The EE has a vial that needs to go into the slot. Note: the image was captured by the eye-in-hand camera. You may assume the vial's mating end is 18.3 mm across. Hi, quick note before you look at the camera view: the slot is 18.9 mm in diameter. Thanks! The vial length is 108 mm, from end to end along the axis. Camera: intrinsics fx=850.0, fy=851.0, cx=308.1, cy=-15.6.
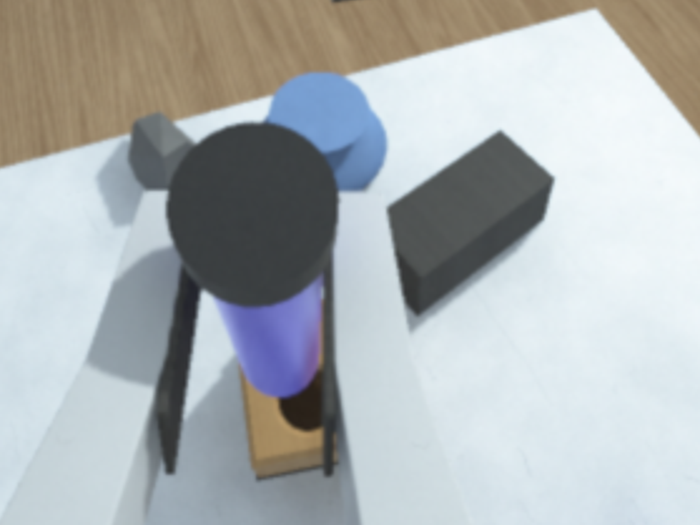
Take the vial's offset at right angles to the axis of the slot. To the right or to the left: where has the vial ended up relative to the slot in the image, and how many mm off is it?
To the left, 5.9 mm
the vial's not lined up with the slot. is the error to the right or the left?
to the left
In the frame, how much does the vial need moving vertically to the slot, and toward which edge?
1.3 mm, toward the top edge
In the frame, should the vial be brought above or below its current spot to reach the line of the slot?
Above
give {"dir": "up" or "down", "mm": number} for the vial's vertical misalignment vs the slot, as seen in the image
{"dir": "down", "mm": 1.3}
